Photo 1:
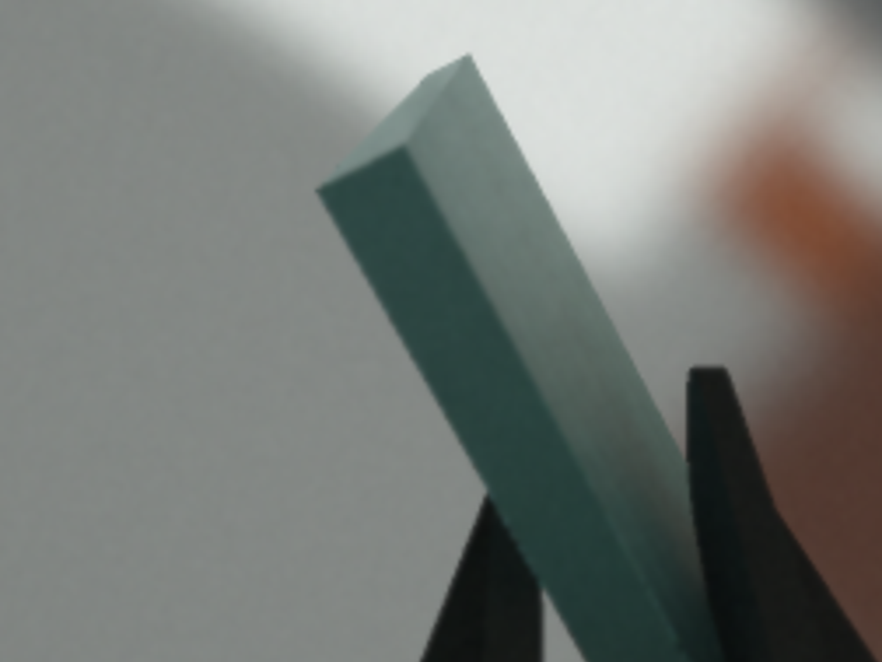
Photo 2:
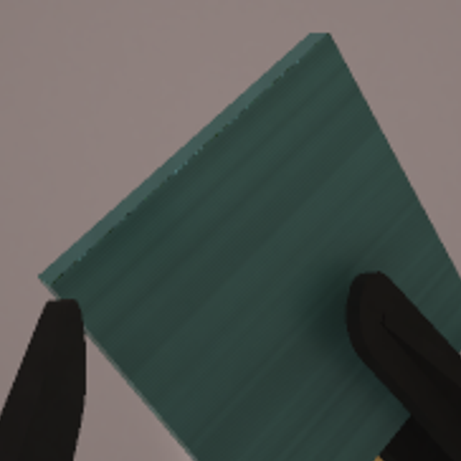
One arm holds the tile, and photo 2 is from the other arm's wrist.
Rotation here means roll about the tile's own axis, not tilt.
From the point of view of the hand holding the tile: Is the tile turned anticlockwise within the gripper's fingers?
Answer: yes
